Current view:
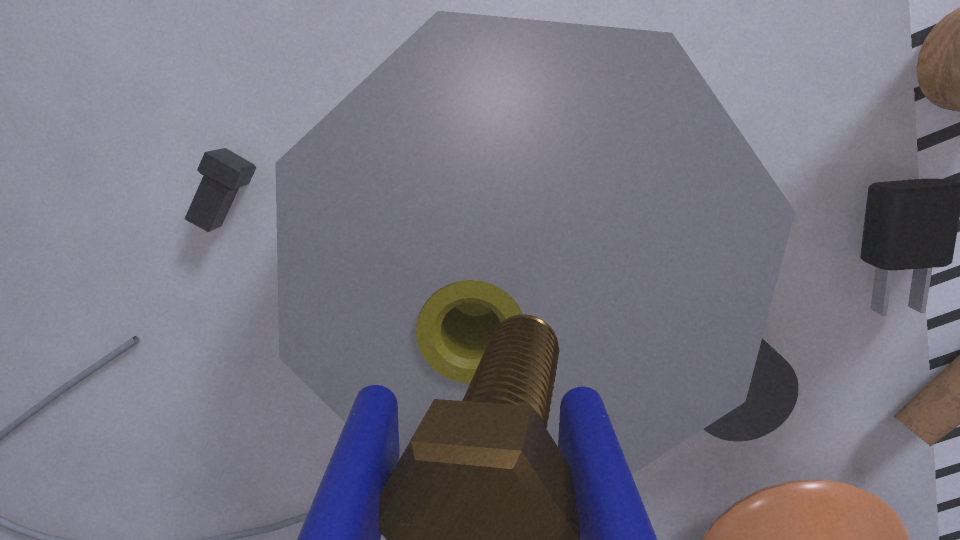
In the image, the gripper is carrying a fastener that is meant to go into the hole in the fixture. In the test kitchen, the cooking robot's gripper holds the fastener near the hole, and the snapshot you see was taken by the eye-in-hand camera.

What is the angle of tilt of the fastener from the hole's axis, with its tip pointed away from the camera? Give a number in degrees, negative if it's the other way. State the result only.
0
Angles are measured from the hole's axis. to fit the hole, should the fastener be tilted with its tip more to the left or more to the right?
left
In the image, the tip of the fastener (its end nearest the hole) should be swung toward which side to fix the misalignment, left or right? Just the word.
left
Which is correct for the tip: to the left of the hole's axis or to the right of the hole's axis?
Right
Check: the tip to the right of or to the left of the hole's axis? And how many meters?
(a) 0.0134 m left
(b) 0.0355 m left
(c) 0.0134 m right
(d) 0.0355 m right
c
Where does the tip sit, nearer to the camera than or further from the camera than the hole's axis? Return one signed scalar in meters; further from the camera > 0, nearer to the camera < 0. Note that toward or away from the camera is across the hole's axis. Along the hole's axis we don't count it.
-0.0055
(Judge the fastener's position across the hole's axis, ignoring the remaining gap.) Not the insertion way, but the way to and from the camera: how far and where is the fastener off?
5.5 mm too close to the camera
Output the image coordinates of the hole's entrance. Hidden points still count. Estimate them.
(470, 334)
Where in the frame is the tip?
(525, 344)
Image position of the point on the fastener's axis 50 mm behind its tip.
(482, 485)
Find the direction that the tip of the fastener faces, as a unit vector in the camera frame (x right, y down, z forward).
[0.20, -0.29, 0.94]
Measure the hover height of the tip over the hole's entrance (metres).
0.0183 m
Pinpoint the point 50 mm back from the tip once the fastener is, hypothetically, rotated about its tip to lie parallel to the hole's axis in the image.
(542, 491)
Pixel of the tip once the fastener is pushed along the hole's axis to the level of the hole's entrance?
(521, 315)
